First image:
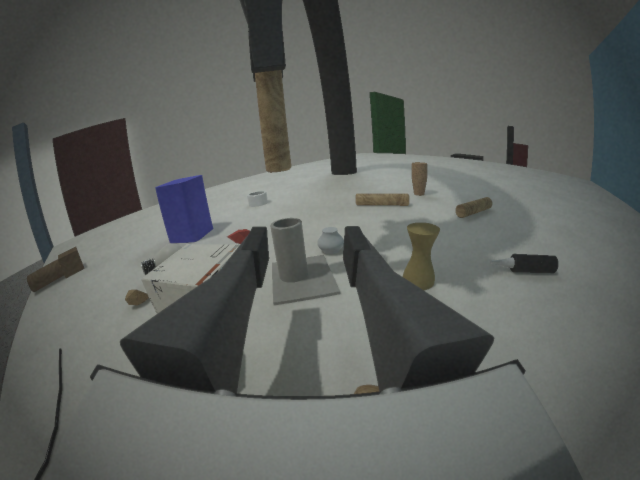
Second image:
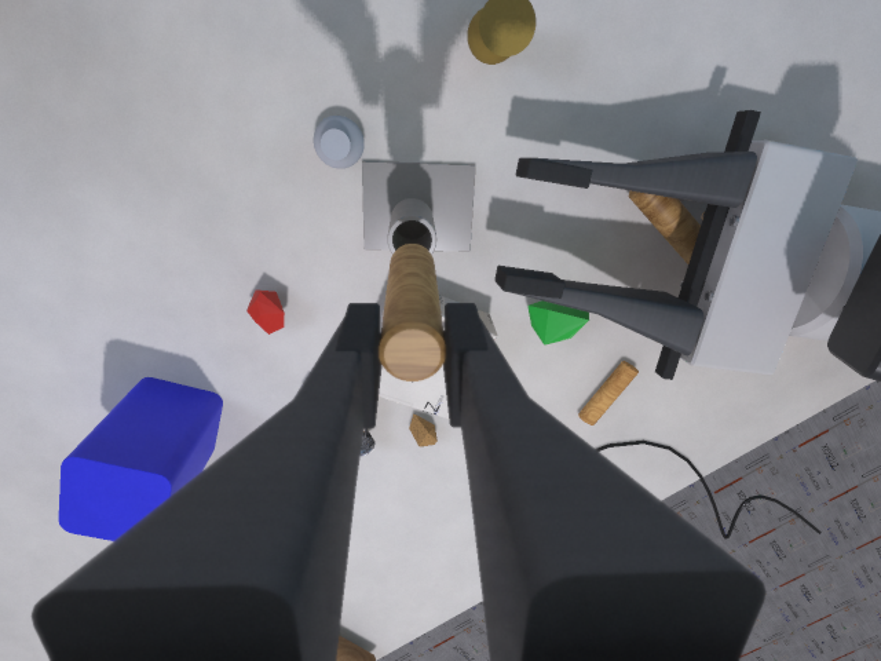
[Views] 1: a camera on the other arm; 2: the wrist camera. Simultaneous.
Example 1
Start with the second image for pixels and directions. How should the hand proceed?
It's lined up and straight, so push it straight in.
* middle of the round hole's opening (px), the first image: (285, 222)
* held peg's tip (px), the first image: (279, 170)
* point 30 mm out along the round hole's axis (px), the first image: (280, 179)
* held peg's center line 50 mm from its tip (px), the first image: (270, 95)
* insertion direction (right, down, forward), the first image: [0.09, 0.91, 0.40]
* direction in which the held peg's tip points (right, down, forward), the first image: [0.09, 0.91, 0.40]
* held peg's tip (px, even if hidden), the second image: (412, 264)
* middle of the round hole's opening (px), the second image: (412, 240)
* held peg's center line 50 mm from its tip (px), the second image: (412, 316)
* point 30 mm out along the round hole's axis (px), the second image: (412, 259)
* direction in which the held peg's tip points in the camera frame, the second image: [-0.05, -0.42, 0.91]
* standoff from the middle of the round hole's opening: 36.1 mm
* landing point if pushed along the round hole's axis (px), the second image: (412, 240)
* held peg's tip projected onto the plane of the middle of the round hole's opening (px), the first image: (285, 222)

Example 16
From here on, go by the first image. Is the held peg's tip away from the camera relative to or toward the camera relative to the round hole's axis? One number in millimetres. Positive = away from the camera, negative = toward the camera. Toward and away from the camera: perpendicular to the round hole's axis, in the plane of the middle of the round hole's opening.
0.0
